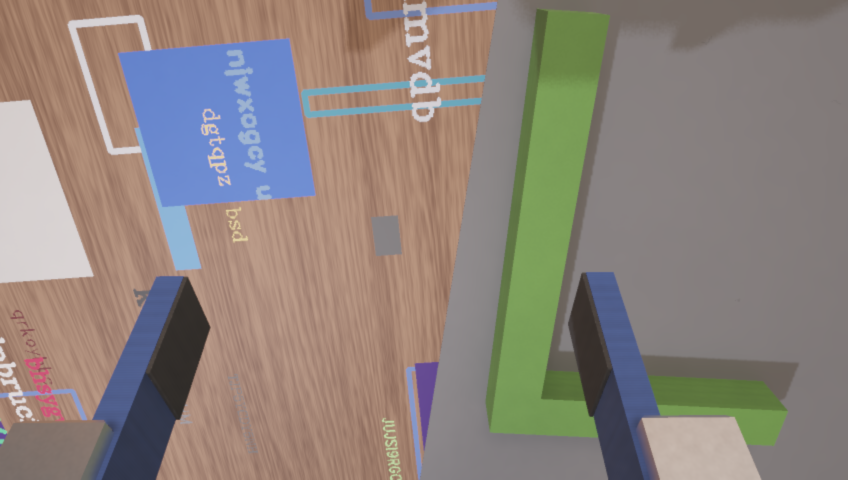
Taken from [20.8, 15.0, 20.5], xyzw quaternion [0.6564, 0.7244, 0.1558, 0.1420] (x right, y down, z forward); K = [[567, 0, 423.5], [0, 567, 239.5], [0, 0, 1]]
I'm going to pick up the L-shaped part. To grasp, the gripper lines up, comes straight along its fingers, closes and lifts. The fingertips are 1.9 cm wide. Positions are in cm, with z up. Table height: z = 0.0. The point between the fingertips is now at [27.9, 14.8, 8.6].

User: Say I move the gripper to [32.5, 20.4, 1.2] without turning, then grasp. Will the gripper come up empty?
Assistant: No

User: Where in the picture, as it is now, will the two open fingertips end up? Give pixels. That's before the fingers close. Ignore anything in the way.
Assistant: [416, 320] and [645, 318]
